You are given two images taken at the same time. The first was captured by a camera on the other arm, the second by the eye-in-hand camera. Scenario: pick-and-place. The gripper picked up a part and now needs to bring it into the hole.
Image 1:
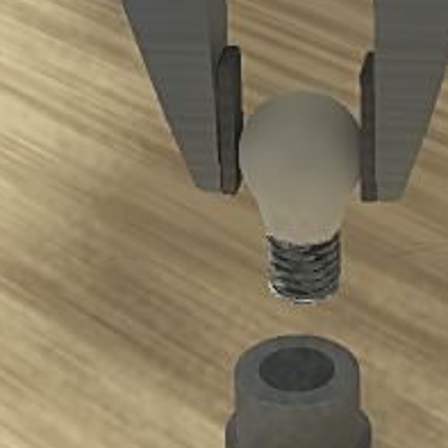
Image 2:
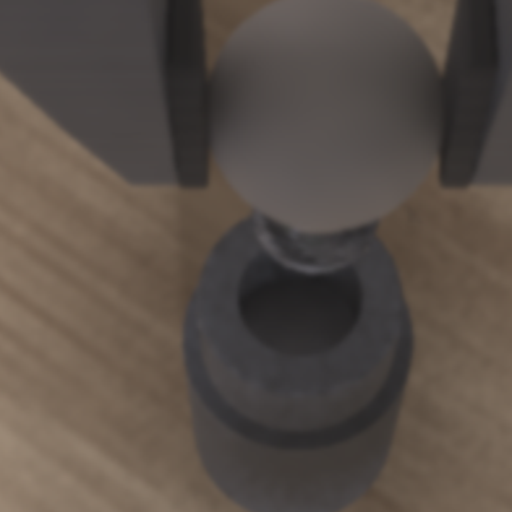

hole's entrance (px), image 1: (296, 369)
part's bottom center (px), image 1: (304, 284)
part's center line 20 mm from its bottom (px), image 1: (302, 178)
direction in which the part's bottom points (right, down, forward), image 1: [0.04, 0.82, 0.58]
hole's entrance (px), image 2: (300, 296)
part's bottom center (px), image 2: (315, 215)
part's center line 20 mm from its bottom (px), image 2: (323, 132)
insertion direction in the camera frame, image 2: [0.00, 0.40, 0.92]
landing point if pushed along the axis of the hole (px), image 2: (311, 271)
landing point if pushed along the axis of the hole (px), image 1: (306, 360)

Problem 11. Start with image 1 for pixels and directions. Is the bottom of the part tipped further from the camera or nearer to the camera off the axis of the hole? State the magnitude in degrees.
2° further

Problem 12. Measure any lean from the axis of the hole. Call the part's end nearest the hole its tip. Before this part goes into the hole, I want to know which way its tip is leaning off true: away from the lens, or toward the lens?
Away from the lens

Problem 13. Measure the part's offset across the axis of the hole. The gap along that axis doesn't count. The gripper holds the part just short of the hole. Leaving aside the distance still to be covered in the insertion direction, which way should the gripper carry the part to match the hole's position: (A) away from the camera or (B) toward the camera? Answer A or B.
B

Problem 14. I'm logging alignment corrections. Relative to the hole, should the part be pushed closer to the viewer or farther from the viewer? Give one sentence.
It should be pushed closer to the viewer.

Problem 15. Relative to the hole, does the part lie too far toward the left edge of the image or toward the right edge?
It lies too far toward the right edge.

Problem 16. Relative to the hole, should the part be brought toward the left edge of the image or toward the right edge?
It should be brought toward the left edge.

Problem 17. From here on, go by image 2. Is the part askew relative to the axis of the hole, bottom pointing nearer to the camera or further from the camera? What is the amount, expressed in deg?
2° further

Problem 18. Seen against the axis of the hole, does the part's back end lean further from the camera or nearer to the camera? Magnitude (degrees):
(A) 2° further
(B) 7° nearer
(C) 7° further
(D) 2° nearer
D

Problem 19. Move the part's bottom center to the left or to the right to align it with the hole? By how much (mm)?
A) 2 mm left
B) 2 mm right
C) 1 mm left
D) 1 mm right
C
